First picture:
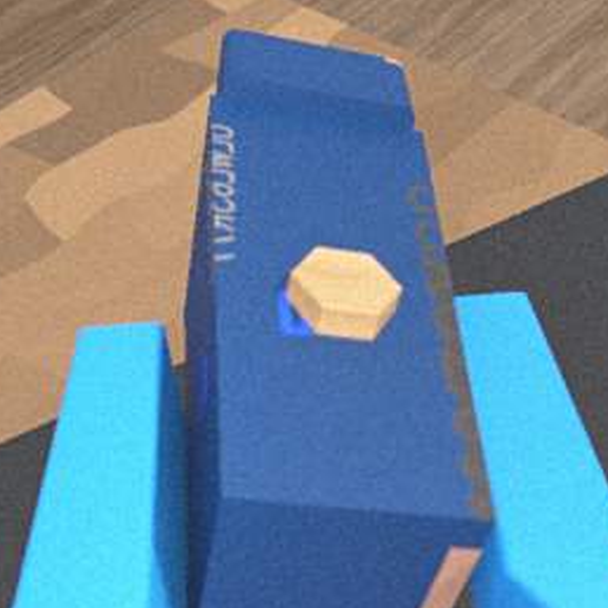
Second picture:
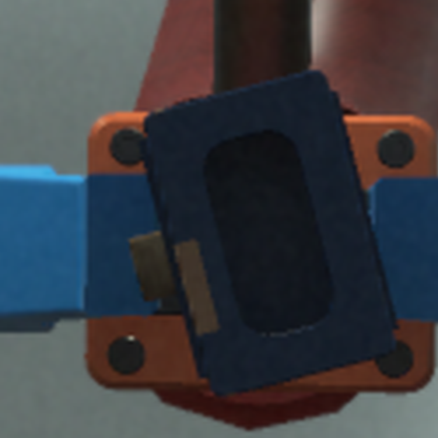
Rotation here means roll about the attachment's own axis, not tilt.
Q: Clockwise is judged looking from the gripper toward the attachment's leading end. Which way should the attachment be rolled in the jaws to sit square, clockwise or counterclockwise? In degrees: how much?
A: 15 deg counterclockwise
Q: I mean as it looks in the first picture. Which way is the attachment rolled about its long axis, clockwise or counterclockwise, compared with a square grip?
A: Clockwise
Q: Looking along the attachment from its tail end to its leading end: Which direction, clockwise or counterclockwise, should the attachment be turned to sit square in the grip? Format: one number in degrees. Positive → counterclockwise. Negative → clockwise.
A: 15
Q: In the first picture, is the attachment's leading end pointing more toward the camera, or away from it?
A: Away
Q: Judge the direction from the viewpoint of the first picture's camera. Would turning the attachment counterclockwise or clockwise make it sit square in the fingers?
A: Counterclockwise
